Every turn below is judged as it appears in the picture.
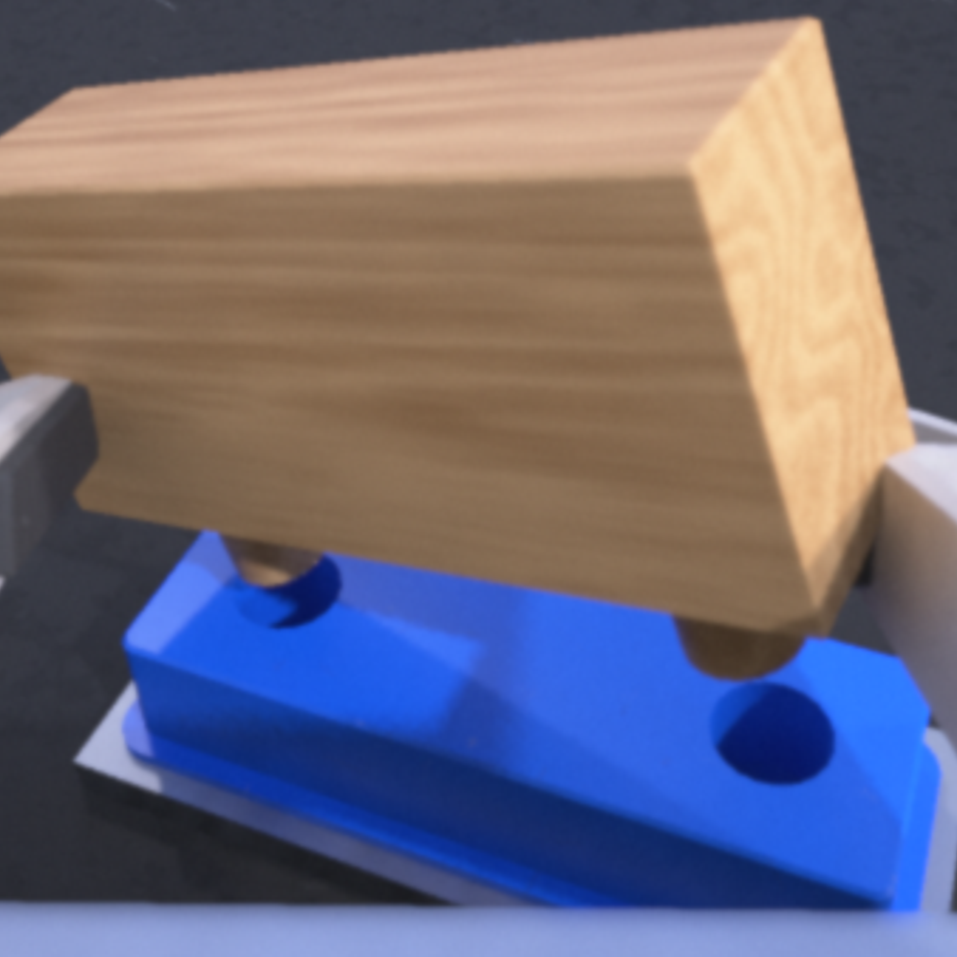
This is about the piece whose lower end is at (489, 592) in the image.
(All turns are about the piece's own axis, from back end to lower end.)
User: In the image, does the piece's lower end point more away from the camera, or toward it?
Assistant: away

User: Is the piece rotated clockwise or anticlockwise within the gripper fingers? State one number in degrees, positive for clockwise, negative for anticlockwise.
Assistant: 33
